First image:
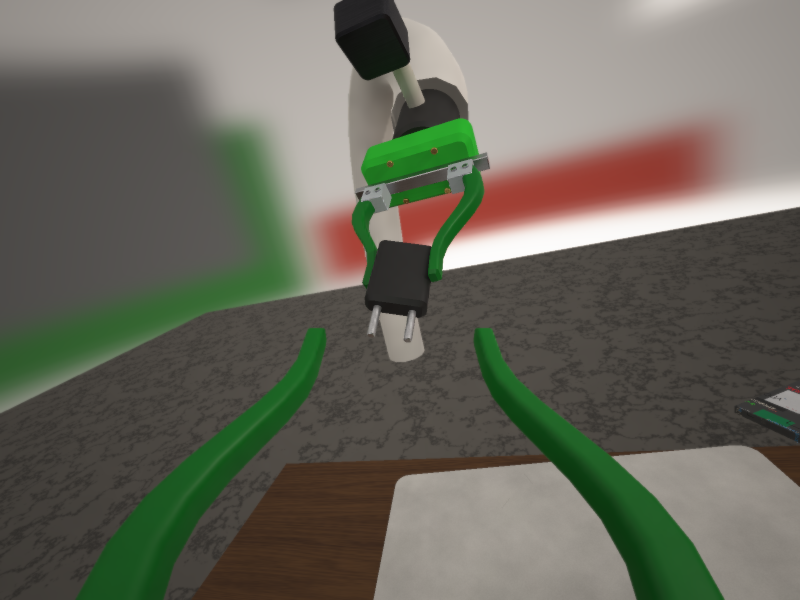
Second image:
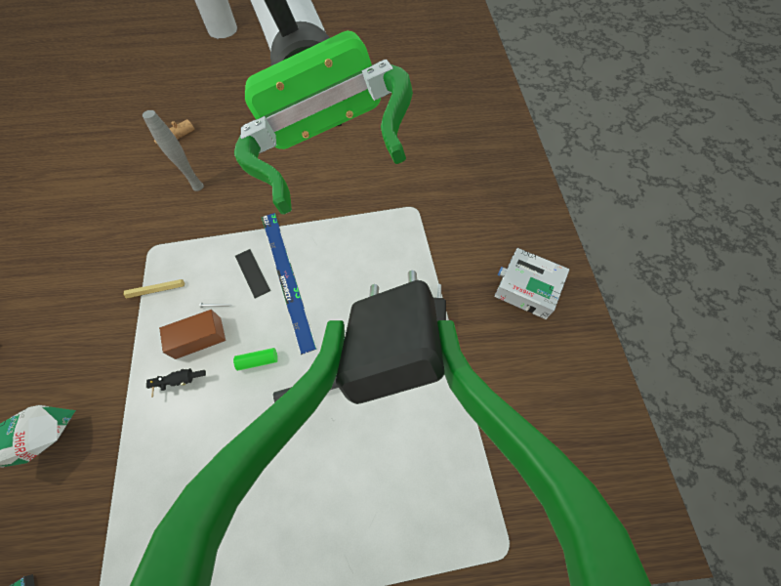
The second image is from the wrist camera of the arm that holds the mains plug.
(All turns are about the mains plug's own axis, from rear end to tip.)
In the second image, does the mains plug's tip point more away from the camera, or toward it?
Away
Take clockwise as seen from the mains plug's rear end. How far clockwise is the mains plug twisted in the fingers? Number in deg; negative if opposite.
-23
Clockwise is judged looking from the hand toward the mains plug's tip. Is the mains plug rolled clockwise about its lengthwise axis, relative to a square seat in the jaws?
No
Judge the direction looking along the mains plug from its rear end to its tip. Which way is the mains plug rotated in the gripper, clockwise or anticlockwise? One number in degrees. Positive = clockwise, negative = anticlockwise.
-23
